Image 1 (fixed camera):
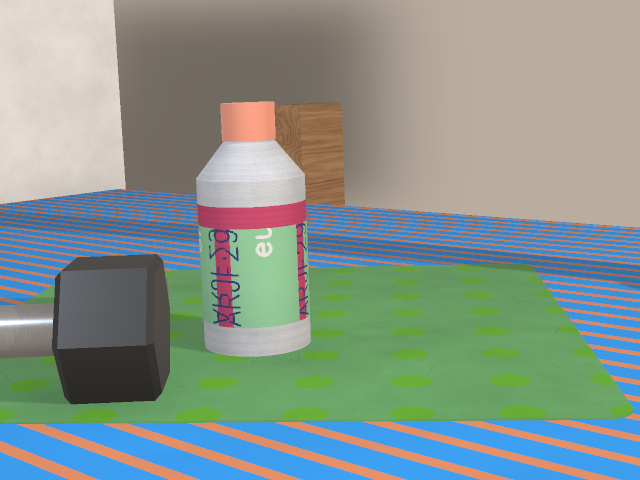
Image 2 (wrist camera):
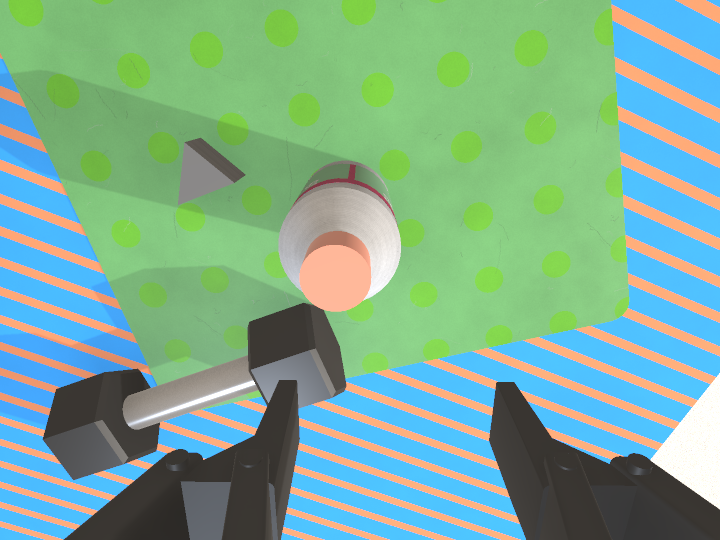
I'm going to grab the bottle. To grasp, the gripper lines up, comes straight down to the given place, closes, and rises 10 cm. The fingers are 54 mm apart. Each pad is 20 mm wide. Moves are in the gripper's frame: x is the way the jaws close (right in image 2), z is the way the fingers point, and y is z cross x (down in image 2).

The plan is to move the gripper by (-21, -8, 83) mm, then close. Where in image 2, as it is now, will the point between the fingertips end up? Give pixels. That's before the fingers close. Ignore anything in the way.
(334, 276)

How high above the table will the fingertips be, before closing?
107 mm

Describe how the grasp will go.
It's held firmly, and lifts cleanly.
